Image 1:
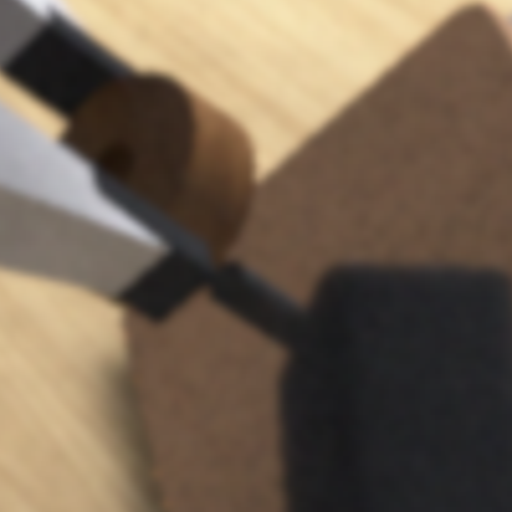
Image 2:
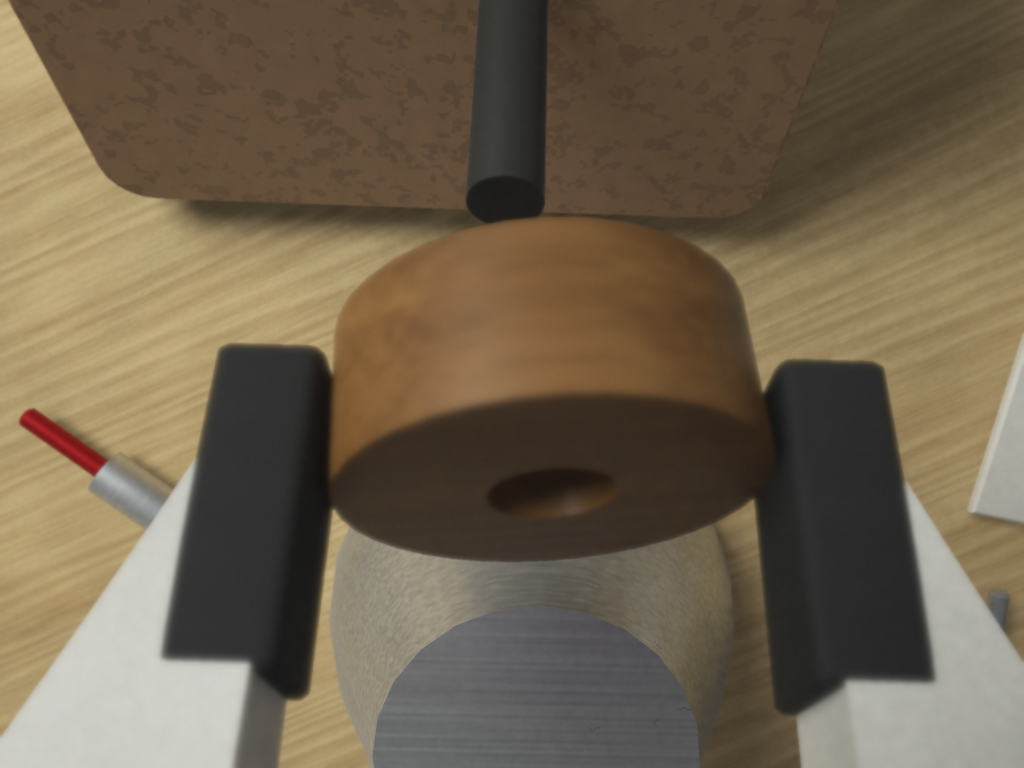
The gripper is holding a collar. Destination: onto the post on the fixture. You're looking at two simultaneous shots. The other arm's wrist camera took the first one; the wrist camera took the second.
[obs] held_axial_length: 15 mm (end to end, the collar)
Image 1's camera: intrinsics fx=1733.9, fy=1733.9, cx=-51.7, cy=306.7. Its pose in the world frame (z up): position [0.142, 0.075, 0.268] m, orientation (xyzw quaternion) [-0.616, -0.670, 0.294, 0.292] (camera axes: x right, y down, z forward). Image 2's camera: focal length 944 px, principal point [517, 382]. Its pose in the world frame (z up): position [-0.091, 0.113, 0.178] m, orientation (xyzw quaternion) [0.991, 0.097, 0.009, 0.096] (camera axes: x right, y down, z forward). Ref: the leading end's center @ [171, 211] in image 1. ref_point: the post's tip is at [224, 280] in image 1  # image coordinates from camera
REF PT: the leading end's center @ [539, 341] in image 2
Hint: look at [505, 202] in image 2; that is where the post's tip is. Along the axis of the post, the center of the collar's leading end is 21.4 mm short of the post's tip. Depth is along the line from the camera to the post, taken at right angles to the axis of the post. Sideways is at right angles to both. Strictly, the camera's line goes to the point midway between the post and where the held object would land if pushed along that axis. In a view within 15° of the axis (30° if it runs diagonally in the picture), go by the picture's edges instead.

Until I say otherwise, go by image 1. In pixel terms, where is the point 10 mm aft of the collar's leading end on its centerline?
[129, 185]
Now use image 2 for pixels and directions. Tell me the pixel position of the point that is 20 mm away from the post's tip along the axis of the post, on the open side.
[498, 363]
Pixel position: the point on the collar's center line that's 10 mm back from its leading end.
[548, 441]
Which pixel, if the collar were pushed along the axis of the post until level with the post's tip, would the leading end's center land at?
[542, 160]
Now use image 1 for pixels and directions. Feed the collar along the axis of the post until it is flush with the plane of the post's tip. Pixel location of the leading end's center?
[257, 270]
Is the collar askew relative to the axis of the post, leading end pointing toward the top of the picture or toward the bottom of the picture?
up
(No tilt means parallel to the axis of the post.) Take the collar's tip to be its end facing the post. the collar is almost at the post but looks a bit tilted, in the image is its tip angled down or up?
its tip is angled up.
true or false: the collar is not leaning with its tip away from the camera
false
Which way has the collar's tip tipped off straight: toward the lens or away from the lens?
Away from the lens, by 5°.
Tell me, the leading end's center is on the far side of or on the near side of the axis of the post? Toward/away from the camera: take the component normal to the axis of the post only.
near side
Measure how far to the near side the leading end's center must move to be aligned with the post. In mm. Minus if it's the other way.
-6.2
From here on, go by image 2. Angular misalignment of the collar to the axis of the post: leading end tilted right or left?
left
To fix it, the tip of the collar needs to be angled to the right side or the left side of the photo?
It needs to be angled to the right side.
